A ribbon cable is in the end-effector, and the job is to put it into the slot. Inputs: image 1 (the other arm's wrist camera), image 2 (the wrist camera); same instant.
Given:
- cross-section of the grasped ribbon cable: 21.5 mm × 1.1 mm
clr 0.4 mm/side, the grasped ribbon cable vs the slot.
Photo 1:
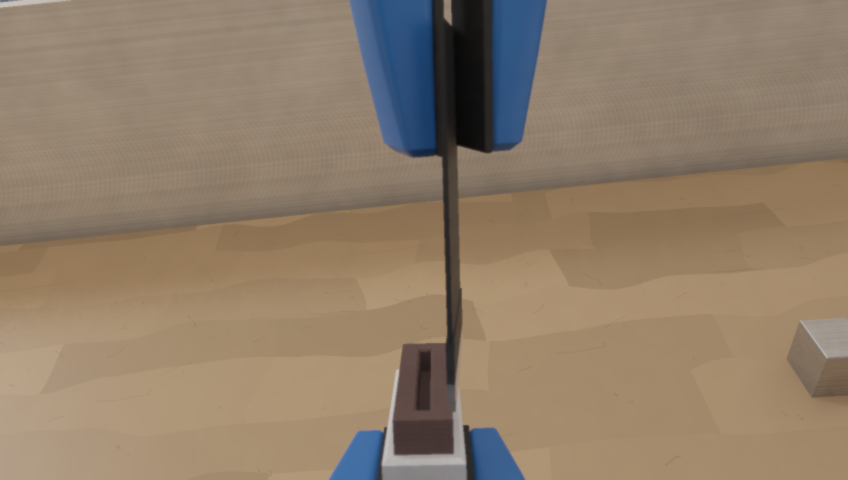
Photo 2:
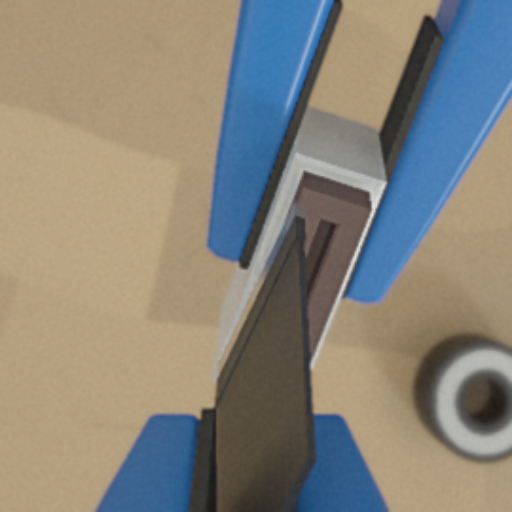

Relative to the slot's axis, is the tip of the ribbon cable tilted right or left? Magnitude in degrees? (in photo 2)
Left, 1 deg
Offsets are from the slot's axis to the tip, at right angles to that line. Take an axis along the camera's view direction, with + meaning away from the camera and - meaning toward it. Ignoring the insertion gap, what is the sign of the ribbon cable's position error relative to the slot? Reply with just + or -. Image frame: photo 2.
-
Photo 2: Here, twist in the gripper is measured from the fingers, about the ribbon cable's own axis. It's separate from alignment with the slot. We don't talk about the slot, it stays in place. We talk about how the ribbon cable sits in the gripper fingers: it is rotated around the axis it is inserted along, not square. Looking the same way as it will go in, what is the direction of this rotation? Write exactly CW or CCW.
CW
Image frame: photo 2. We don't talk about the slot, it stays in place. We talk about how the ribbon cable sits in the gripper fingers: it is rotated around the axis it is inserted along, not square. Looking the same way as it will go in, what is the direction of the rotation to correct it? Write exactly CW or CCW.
CCW
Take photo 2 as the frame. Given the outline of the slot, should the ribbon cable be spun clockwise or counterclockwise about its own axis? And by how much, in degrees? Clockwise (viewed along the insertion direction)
Counterclockwise, 5 deg
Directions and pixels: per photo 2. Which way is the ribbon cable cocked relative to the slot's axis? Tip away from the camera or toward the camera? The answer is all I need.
Away
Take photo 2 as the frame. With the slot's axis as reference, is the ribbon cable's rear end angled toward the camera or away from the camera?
Toward
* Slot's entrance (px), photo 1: (424, 376)
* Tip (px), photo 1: (456, 374)
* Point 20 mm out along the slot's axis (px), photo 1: (419, 248)
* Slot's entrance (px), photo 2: (296, 307)
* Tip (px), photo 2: (260, 285)
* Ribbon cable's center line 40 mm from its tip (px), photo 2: (253, 497)
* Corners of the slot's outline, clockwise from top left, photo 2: (320, 220), (337, 225), (272, 390), (257, 385)
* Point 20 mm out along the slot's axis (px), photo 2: (294, 407)
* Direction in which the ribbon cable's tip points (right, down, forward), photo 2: [0.00, -0.24, 0.97]
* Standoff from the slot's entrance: 0.8 mm
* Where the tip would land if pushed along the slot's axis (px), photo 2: (260, 282)
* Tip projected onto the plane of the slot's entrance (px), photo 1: (456, 379)
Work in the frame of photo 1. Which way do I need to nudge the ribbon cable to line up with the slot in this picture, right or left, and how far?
Left, 4.8 mm
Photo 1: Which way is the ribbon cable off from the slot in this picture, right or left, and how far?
Right, 4.8 mm
